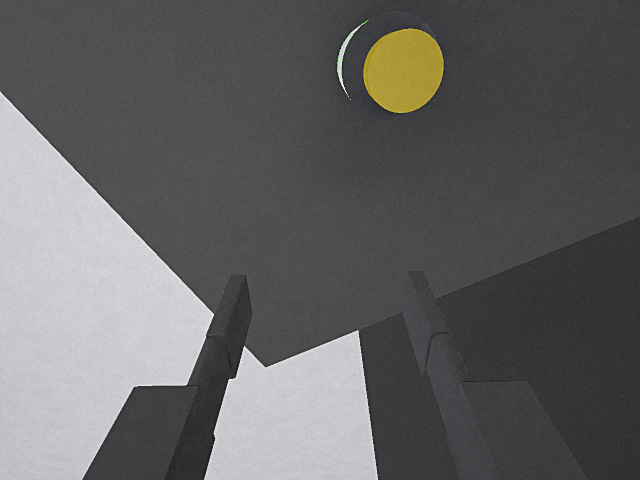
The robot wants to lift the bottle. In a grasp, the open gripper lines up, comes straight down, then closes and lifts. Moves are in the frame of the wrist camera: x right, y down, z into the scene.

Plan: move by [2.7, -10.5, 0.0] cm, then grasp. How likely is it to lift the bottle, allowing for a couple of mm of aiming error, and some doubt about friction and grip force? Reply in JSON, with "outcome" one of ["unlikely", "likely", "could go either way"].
{"outcome": "could go either way"}
